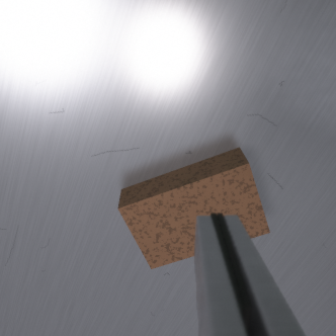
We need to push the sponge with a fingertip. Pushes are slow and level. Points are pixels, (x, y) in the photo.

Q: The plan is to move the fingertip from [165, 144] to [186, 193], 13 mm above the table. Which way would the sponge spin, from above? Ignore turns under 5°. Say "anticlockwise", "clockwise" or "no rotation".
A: no rotation

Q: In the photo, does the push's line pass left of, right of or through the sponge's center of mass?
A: Through it

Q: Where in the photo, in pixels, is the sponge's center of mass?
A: [193, 210]
